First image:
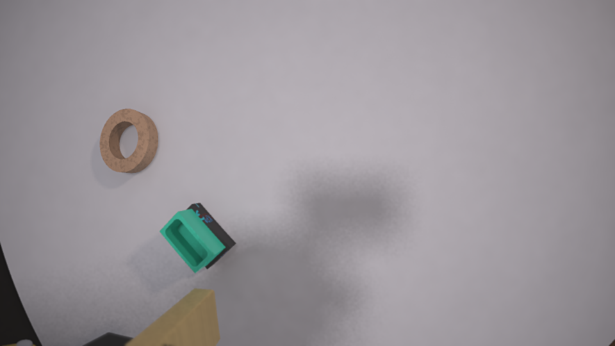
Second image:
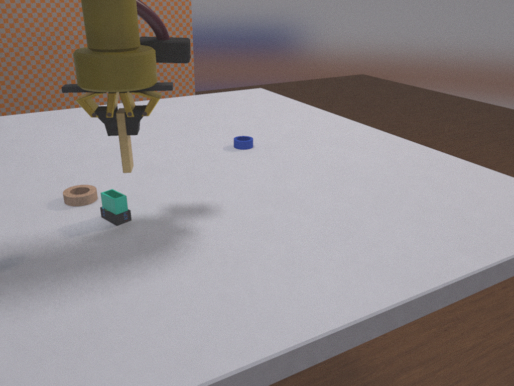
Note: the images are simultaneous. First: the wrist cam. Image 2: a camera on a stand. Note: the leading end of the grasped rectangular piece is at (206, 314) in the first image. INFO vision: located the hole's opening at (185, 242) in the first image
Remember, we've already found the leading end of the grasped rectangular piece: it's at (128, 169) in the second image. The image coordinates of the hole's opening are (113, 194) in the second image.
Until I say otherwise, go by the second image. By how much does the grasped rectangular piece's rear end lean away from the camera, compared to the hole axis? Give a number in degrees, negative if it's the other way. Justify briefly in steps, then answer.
If it were straight, the grasped rectangular piece would be seen about 70° from end-on
It's seen about 69° from end-on
Its rear end leans 70 - 69 = 1° closer to the camera, so its leading end points farther from the camera
Final answer: -1
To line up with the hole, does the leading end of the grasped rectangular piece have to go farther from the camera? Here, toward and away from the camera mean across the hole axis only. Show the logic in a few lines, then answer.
The second image: leading end at (128, 169), hole at (113, 194)
The first image: leading end at (206, 314), hole at (185, 242)
Let g be the gap along the axis, d the offset away from the second image's camera, and s the offset to the right in the second image
s ≈ 19.4 mm
In the second image it looks 25.2 mm out along the axis: 0.92 g + 0.39 d - 0.01 s = 25.2
In the first image it looks 29.1 mm across the axis (down is positive): -0.98 d + 0.21 s = 29.1
Solving: g = 38.4 mm, d = -25.5 mm
Final answer: Yes
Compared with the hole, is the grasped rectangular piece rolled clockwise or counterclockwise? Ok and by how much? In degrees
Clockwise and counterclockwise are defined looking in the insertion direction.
Clockwise, 42°
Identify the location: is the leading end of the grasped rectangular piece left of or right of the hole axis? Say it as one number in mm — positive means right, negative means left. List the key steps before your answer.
Leading end at (128, 169), hole at (113, 194)
Gap along the axis ≈ 38.3 mm
Pushed straight in, it lands at (131, 200)
Its miss has a component of 17.5 px right
Scale that way ≈ 0.9 px/mm
Offset = 17.5 / 0.9 = 19.4 mm
Final answer: 19.4
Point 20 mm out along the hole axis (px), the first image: (168, 250)
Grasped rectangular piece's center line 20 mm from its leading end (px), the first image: (187, 337)
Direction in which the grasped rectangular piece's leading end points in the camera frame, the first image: [0.03, 0.03, 1.00]
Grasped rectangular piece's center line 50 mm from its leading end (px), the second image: (123, 125)
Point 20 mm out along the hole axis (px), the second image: (111, 178)
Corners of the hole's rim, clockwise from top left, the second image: (102, 192), (111, 189), (124, 195), (114, 198)
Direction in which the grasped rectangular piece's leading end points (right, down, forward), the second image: [0.00, 0.91, 0.41]
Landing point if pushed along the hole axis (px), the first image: (231, 285)
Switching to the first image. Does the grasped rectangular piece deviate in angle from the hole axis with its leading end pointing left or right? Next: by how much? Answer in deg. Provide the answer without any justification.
0°
